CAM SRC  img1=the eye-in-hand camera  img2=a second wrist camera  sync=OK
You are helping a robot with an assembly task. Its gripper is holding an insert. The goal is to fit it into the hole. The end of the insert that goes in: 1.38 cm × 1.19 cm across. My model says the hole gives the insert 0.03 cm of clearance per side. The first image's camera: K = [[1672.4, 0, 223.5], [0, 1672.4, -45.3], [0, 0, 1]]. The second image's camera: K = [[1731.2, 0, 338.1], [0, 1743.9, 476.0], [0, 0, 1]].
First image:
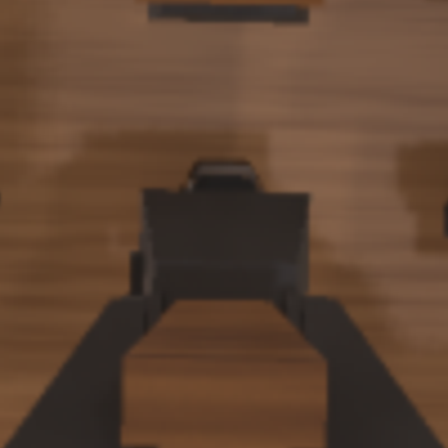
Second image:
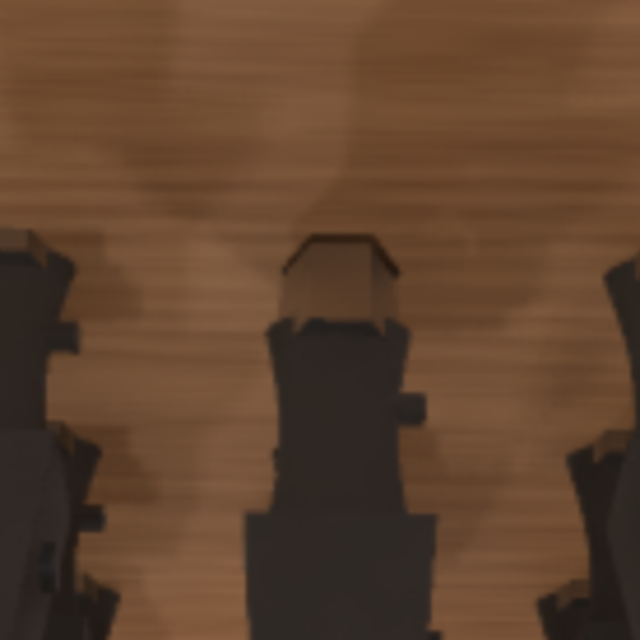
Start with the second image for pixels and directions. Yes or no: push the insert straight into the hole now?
Yes. It's lined up and straight, so push it straight in.
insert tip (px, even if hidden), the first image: [223, 206]
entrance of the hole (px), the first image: [221, 204]
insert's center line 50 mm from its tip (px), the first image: [224, 277]
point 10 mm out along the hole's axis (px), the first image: [221, 216]
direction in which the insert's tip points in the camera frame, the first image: [0.00, 0.00, 1.00]
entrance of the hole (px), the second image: [340, 272]
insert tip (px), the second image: [338, 277]
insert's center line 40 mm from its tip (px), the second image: [338, 560]
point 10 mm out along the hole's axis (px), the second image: [341, 336]
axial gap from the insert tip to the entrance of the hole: 1 mm
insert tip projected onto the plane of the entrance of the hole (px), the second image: [338, 271]
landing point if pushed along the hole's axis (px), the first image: [223, 205]

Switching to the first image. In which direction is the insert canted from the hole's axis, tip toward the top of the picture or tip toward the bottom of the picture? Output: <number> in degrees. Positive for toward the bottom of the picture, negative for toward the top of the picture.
0
